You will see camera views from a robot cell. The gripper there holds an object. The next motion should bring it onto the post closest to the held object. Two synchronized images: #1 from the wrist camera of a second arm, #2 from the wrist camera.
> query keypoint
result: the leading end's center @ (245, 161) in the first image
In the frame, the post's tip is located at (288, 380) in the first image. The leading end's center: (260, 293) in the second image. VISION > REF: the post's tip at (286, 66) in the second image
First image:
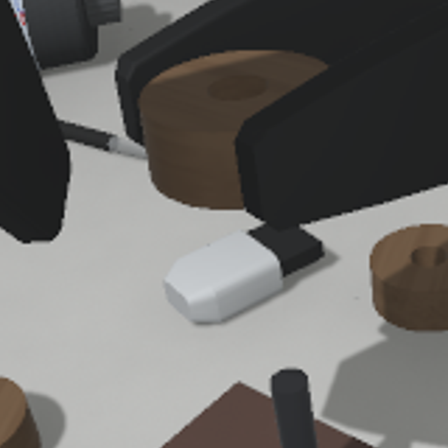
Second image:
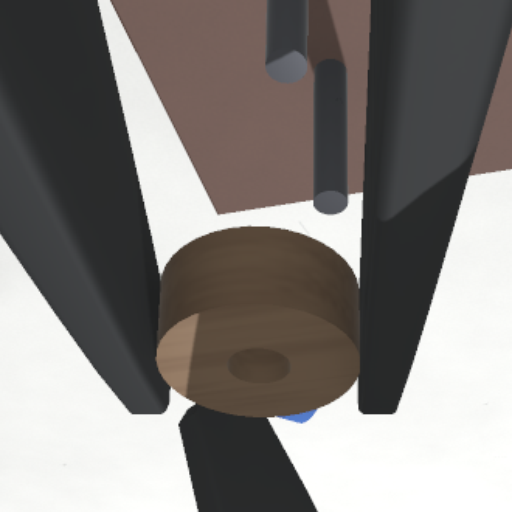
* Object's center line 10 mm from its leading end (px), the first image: (239, 103)
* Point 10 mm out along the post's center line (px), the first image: (281, 336)
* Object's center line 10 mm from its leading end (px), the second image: (259, 351)
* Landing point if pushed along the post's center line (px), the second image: (266, 65)
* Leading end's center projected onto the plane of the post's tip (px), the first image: (278, 371)
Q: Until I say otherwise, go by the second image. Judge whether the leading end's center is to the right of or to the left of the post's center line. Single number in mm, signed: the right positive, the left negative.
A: -3.3
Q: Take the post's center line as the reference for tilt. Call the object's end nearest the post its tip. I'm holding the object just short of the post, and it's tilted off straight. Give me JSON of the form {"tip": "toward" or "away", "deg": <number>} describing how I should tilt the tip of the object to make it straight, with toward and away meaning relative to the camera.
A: {"tip": "toward", "deg": 2}
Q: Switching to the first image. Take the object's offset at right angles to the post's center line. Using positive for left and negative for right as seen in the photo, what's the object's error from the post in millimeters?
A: +1.5 mm
